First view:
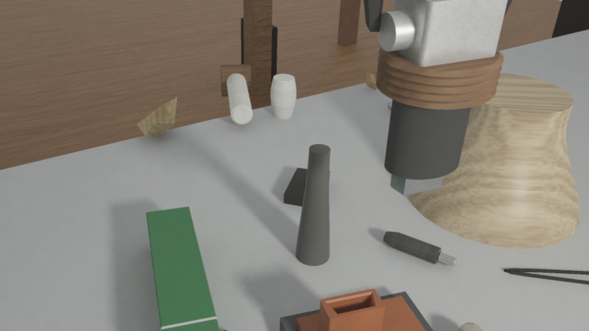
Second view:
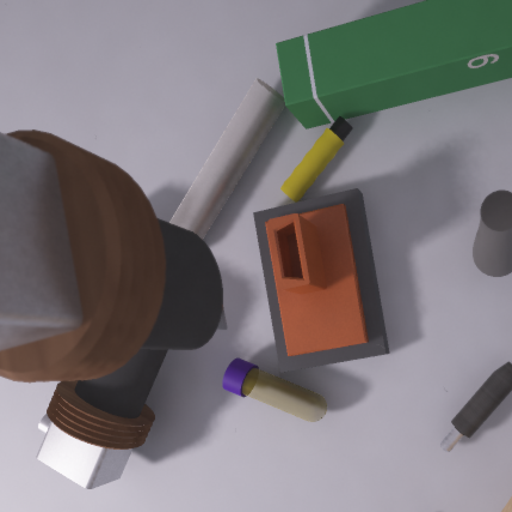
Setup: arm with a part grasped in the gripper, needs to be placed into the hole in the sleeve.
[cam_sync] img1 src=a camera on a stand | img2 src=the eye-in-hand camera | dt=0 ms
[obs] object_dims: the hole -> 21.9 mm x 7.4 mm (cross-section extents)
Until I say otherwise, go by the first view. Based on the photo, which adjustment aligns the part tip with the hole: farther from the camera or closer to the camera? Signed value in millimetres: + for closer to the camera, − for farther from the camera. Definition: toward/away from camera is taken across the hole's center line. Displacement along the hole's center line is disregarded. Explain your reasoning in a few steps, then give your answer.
The first view: leading end at [417, 186], hole at [352, 303]
The second view: leading end at [209, 294], hole at [288, 251]
Let g be the gap along the axis, d the offset away from the first view's camera, and s the offset to the right in the first view
s ≈ 19.8 mm
In the first view it looks 49.5 mm out along the axis: 0.73 g + 0.69 d - 0.04 s = 49.5
In the second view it looks 15.3 mm out along the axis: 0.39 g - 0.92 d - 0.04 s = 15.3
Solving: g = 61.0 mm, d = 8.4 mm
=> 8.4
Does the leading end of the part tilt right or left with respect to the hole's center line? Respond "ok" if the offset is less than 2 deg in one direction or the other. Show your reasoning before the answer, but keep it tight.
Leading end at [417, 186]
50 mm back along its center line: [437, 72]
If it were straight, that would be at [438, 69]
The difference has a component of 1.3 px left
At about 2.87 px/mm, that's 1.3 / 2.87 = 0.5 mm
Its back end leans asin(0.5 / 50) = 1° that way, so its leading end points right
=> ok
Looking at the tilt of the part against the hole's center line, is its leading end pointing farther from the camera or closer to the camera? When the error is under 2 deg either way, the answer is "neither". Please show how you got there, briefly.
If it were straight, the part would be seen about 59° from end-on
It's seen about 56° from end-on
Its back end leans 59 - 56 = 3° closer to the camera, so its leading end points farther from the camera
=> farther
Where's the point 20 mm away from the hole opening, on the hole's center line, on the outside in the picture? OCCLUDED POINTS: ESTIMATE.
[356, 269]
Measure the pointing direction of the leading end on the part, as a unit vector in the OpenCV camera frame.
[-0.01, 0.83, 0.55]
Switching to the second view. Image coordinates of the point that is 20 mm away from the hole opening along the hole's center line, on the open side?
[267, 242]
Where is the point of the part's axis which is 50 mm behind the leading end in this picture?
[58, 263]
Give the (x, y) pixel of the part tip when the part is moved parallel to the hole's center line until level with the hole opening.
[290, 307]
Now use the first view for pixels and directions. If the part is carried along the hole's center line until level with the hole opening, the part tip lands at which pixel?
[397, 299]
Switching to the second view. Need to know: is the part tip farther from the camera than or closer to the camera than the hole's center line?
closer
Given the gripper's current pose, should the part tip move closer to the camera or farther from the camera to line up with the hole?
farther
